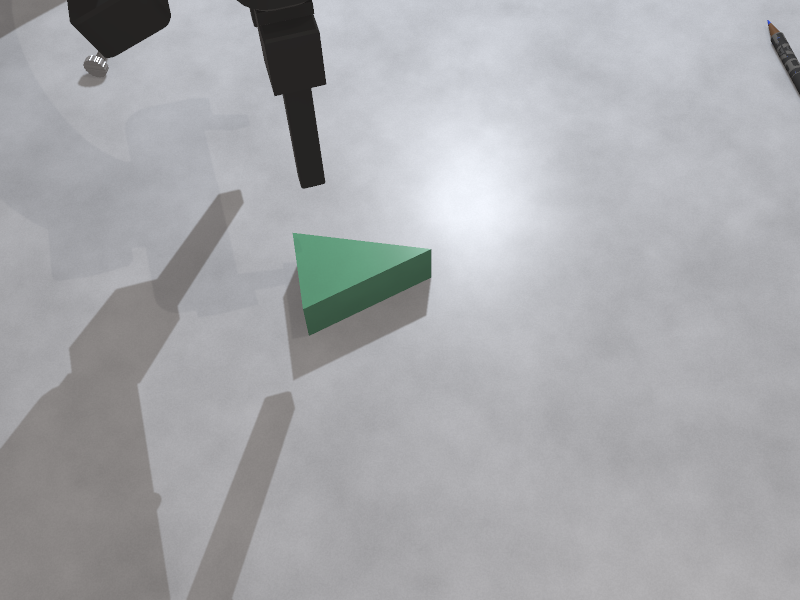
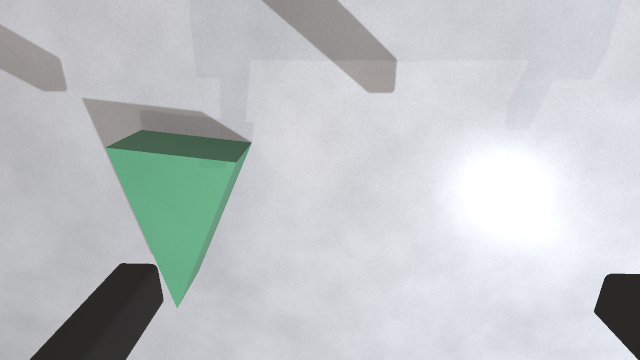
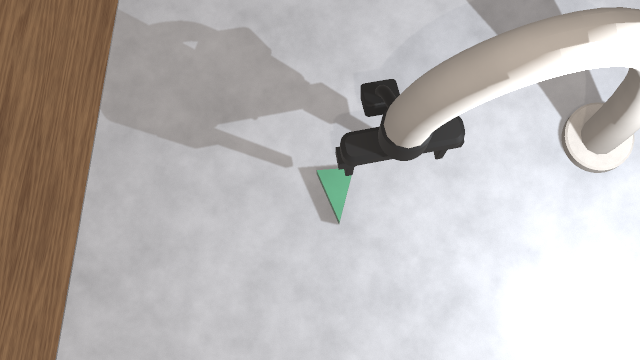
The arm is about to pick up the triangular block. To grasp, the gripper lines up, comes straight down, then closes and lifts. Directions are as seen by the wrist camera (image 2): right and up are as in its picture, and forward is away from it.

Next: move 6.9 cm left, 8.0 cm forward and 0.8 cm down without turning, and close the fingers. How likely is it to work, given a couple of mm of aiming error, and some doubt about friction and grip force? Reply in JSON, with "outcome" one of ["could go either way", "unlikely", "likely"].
{"outcome": "likely"}

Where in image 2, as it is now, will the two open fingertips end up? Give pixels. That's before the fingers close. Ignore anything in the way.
(83, 253) and (308, 257)

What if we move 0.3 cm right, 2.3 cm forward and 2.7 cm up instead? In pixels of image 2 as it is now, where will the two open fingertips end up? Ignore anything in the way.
(203, 172) and (547, 176)

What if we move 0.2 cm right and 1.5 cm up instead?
(171, 221) and (607, 229)

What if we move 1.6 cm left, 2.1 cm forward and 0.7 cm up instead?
(139, 239) and (488, 246)

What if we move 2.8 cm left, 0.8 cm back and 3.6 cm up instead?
(18, 128) and (489, 131)

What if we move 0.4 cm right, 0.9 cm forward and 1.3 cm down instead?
(192, 324) and (589, 334)
